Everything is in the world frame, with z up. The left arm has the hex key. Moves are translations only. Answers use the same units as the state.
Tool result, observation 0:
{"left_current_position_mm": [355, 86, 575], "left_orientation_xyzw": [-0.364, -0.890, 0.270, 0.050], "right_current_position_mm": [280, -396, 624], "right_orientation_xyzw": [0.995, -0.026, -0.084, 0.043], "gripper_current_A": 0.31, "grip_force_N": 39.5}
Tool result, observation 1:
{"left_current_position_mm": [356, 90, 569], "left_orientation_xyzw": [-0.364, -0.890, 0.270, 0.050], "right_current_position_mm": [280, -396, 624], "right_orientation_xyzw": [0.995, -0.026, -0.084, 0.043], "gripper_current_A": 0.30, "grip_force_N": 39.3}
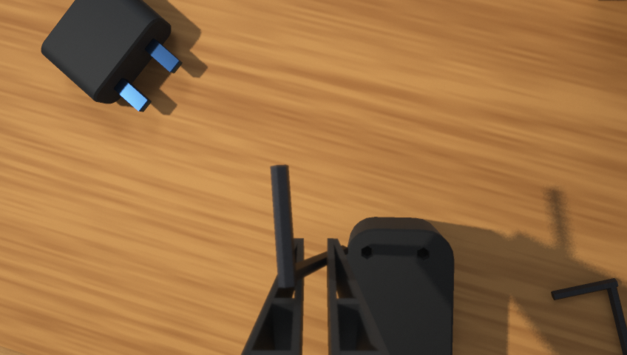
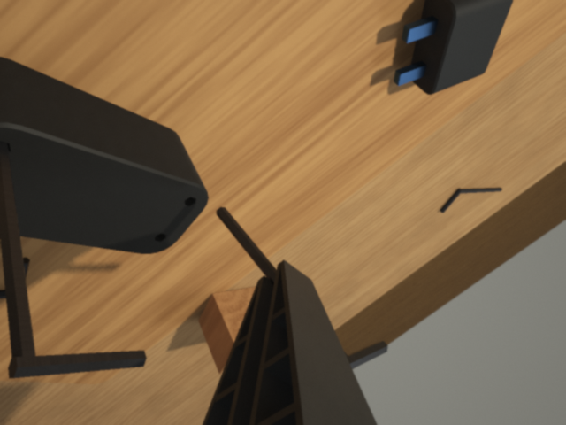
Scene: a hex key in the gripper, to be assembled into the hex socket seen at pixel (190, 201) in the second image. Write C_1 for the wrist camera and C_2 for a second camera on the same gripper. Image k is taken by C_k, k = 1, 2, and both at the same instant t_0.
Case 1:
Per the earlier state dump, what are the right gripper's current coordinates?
[280, -396, 624]
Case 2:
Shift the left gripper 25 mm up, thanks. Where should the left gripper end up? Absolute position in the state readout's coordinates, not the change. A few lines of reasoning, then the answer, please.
Now at [356, 90, 569]
Move by [0, 0, 25]
x: 356 + 0 = 356
y: 90 + 0 = 90
z: 569 + 25 = 594
Answer: [356, 90, 594]
